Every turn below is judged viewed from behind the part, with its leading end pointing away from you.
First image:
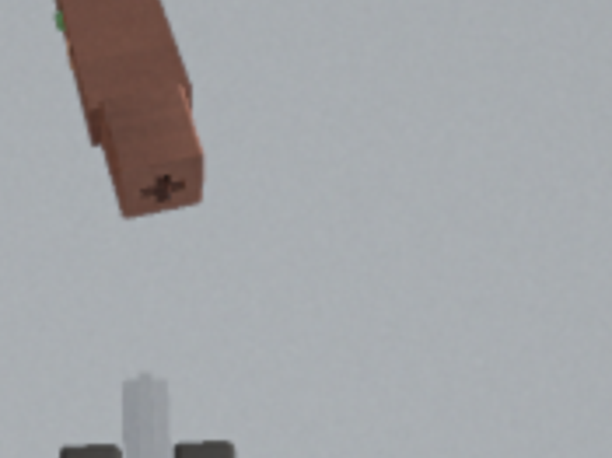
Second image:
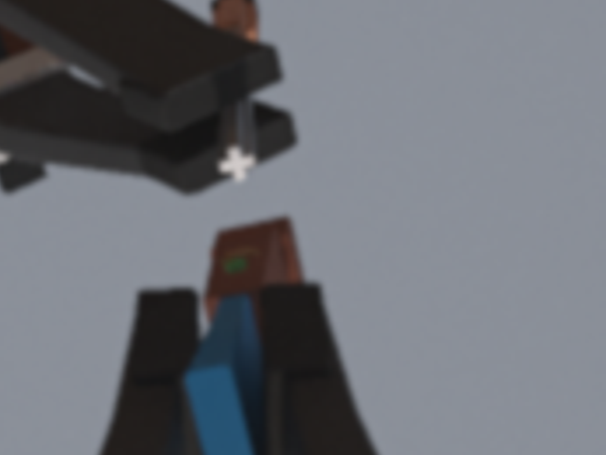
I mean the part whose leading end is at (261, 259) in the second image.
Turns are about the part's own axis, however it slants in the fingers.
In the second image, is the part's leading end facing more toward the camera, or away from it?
away
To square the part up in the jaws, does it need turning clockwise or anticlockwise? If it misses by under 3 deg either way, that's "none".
clockwise
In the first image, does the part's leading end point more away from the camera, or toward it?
toward
